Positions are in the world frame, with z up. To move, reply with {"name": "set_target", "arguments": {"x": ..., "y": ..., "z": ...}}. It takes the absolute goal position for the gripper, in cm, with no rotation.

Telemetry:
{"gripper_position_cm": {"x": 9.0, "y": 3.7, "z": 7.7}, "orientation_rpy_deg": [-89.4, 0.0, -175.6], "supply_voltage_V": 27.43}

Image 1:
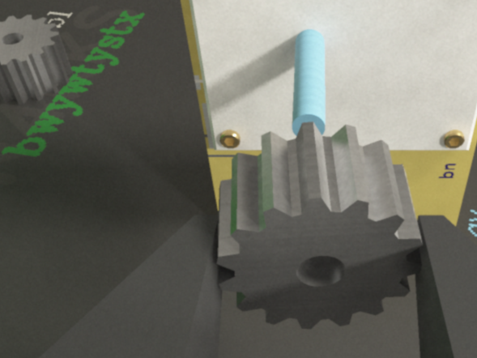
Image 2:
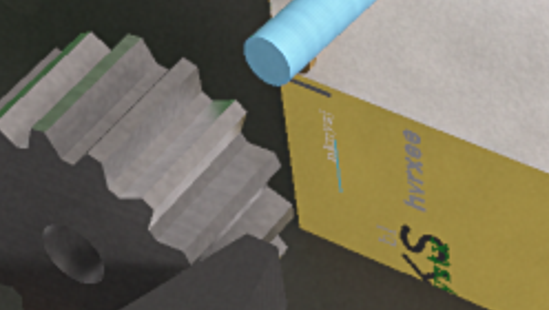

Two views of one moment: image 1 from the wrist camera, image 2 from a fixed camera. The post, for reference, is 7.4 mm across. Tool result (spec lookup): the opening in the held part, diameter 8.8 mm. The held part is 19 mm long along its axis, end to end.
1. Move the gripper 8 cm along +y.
{"name": "set_target", "arguments": {"x": 9.0, "y": 11.7, "z": 7.7}}

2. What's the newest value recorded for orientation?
[-89.4, 0.0, -175.6]
